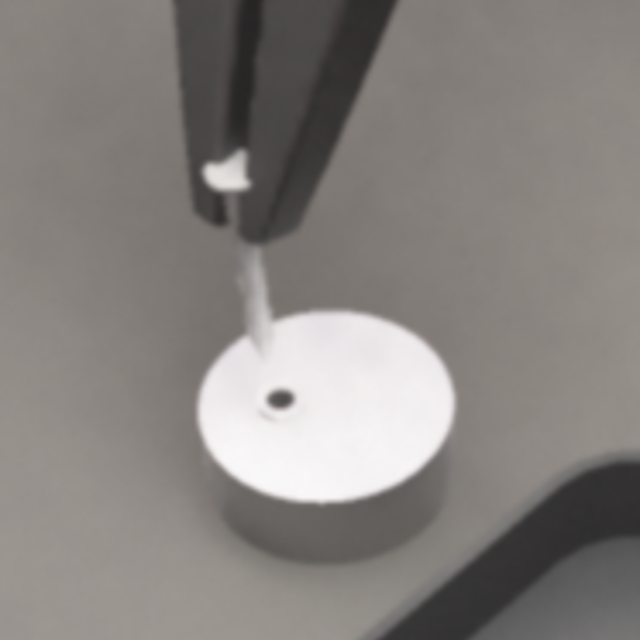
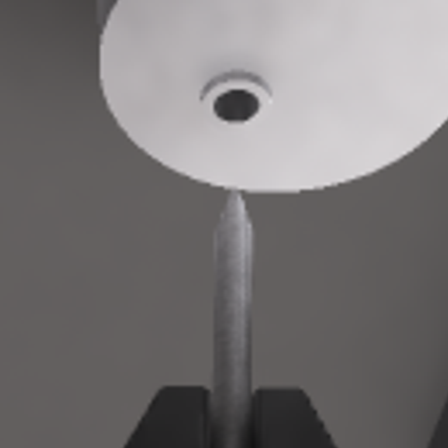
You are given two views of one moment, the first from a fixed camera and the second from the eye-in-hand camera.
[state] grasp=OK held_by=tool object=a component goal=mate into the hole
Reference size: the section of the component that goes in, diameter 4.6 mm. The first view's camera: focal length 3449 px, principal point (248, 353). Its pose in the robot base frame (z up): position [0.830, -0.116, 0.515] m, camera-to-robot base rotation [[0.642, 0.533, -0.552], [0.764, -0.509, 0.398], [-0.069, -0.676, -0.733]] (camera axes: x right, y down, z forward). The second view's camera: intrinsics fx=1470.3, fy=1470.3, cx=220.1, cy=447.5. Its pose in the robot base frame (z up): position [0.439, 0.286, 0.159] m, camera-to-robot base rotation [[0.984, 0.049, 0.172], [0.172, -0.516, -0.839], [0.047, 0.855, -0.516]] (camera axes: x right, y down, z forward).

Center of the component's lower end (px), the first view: (265, 361)
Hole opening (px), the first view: (280, 399)
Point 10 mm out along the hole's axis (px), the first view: (277, 364)
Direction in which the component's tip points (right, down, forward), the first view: [0.12, 0.70, 0.70]
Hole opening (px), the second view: (236, 106)
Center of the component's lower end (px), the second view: (235, 188)
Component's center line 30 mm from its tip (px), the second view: (232, 384)
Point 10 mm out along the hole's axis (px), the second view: (240, 163)
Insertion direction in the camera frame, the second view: [-0.05, -0.86, 0.52]
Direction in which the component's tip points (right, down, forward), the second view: [0.02, -0.86, 0.51]
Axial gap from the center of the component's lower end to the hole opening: 12 mm
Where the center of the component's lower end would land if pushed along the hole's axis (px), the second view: (230, 118)
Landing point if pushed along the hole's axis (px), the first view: (269, 404)
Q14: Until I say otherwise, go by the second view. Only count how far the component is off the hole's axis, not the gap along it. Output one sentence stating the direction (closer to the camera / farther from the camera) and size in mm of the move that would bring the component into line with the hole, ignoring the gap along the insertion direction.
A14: Move it 2 mm closer to the camera.
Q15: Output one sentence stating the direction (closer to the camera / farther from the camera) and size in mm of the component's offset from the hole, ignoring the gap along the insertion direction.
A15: The component is 2 mm farther from the camera.
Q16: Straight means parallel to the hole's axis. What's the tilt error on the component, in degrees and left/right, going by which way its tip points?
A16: 4° right
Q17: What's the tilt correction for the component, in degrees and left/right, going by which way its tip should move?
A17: 4° left
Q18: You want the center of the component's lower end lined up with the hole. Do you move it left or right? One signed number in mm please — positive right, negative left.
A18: 1
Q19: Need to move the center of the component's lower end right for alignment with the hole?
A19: Yes
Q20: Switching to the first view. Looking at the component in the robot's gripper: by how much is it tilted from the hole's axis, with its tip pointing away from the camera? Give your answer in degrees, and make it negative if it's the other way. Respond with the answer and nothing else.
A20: -2
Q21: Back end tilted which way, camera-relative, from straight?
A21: Away from the camera.
